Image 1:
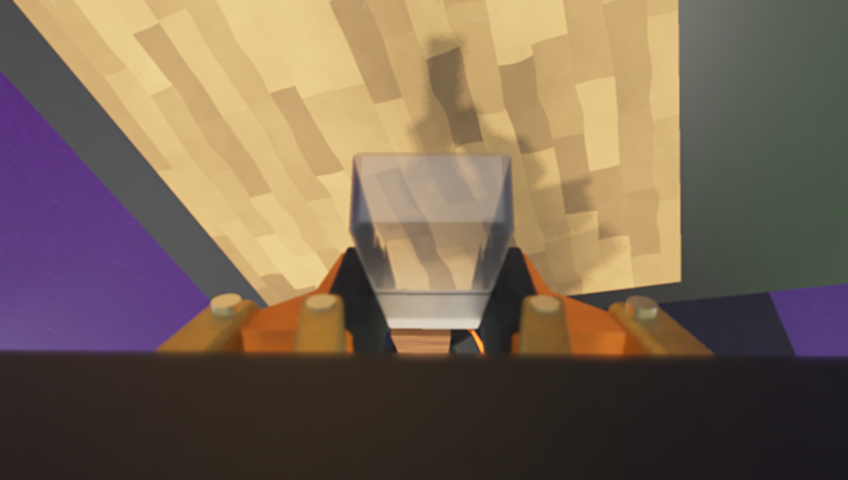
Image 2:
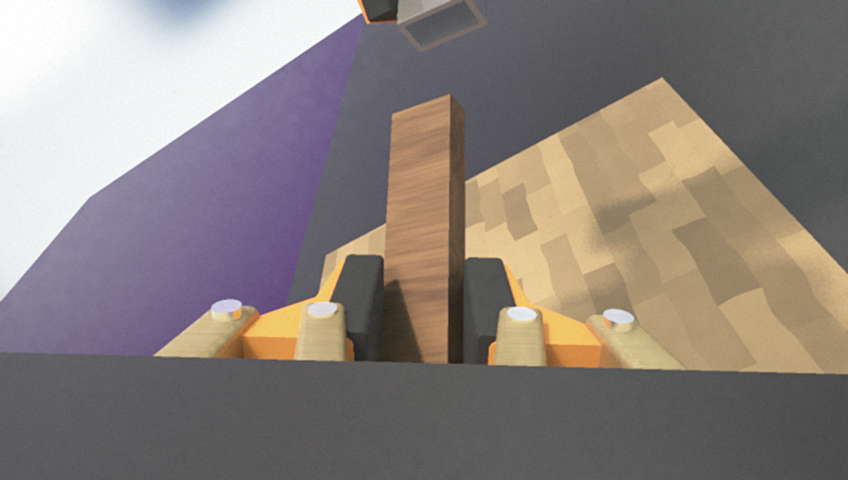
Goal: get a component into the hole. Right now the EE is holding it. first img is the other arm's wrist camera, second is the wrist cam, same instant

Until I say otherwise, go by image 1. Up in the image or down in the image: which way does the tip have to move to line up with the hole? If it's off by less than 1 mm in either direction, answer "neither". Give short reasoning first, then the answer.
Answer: Tip at (421, 322), hole at (433, 302)
Gap along the axis ≈ 24.7 mm
Pushed straight in, it lands at (418, 301)
Its miss has a component of 1.4 px up in the image
Scale that way ≈ 4.31 px/mm
Offset = 1.4 / 4.31 = 0.3 mm
=> neither

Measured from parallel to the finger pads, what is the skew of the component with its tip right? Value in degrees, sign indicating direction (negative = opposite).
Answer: 0

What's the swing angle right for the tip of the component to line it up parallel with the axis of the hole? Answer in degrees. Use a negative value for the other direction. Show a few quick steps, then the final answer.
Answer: Tip at (421, 322)
50 mm back along its center line: (424, 350)
If it were straight, that would be at (424, 350)
The difference has a component of 0.0 px left
At about 2.82 px/mm, that's 0.0 / 2.82 = 0.0 mm
Its tail end leans asin(0.0 / 50) = 0° that way
=> 0

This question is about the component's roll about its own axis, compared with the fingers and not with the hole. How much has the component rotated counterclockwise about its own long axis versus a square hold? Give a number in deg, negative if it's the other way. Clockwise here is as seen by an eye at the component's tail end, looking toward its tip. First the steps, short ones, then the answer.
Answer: Across its tip, its midline runs from (391, 322) to (450, 323)
Square in the fingers, that would run from (395, 338) to (446, 307)
So it's rolled about 32° counterclockwise
=> 32

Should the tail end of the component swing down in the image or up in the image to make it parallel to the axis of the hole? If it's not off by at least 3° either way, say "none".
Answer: none
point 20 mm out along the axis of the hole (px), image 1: (433, 320)
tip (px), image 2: (428, 112)
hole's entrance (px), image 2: (441, 24)
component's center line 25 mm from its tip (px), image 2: (425, 207)
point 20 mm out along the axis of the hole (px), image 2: (440, 90)
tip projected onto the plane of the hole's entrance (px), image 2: (430, 30)
